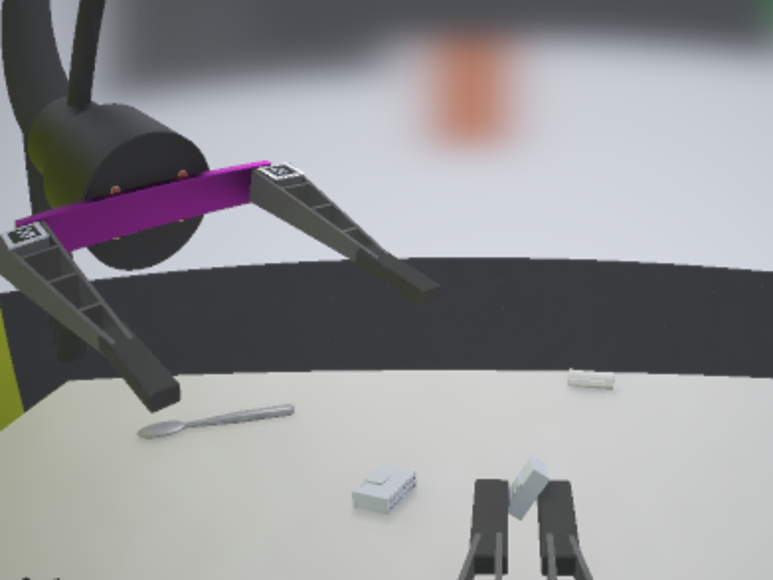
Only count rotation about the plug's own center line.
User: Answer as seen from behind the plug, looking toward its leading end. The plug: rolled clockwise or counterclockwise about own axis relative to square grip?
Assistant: Clockwise
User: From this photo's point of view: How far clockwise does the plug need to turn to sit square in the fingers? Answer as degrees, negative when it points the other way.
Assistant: -31
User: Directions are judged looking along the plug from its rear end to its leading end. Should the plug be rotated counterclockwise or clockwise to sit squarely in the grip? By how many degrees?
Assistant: Counterclockwise, 31°
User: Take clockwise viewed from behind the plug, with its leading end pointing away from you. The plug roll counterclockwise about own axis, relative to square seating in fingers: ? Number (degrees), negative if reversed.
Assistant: -31
